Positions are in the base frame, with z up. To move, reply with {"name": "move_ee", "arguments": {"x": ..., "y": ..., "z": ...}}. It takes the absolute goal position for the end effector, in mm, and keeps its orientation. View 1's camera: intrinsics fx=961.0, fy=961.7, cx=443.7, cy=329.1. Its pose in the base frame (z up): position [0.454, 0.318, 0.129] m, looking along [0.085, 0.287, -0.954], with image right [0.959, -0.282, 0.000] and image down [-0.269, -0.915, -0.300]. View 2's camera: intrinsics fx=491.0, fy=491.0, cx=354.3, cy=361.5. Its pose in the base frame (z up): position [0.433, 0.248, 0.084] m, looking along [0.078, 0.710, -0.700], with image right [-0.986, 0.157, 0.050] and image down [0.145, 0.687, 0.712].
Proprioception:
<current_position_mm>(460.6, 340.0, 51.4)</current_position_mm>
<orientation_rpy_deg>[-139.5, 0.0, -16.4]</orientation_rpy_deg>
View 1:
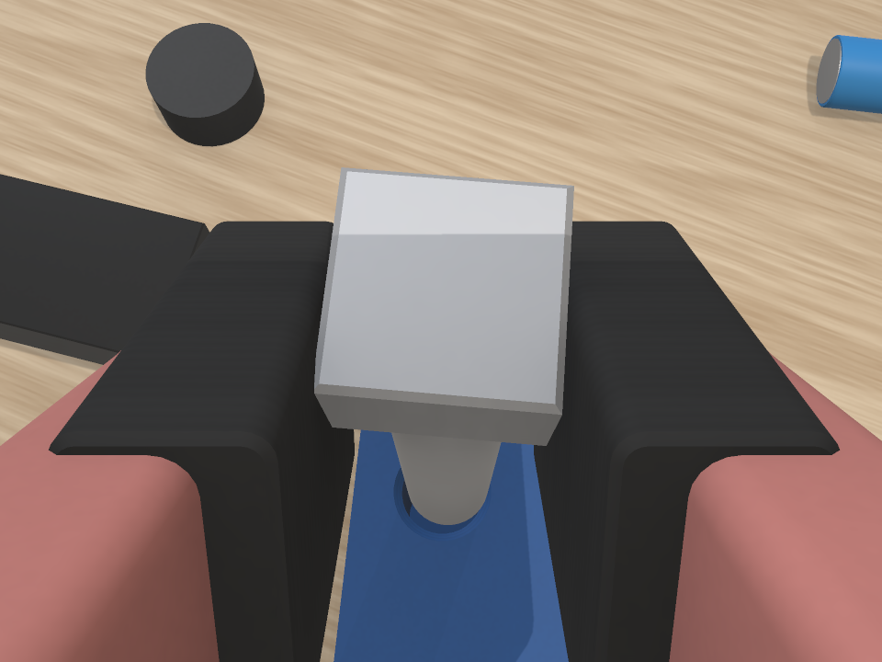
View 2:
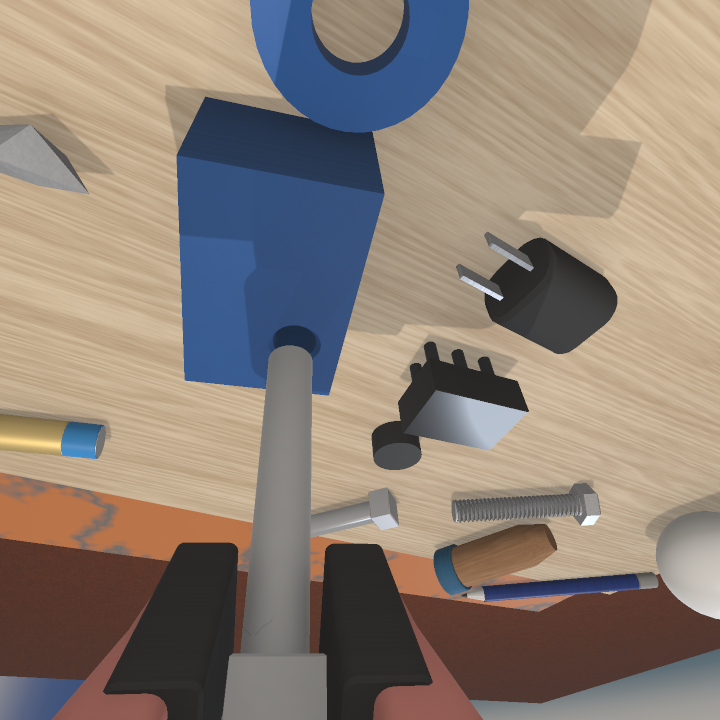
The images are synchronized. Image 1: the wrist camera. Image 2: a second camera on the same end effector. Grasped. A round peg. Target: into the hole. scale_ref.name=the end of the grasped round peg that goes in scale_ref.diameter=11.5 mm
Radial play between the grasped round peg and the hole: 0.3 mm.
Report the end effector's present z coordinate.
51.4

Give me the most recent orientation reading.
[-139.5, 0.0, -16.4]

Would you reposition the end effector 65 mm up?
{"name": "move_ee", "arguments": {"x": 460.6, "y": 340.0, "z": 116.4}}
